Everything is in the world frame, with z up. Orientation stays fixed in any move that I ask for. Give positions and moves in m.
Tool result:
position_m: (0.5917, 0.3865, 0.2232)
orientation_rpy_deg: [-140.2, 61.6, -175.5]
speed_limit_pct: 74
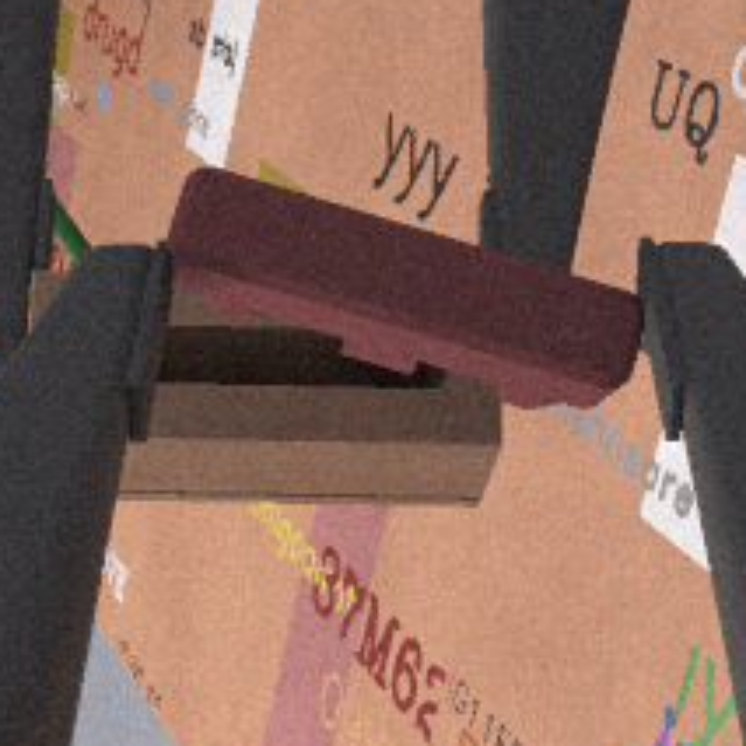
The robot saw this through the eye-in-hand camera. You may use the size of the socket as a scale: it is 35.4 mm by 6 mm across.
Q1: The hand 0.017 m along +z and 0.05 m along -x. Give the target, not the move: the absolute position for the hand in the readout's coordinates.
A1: (0.5417, 0.3865, 0.2402)
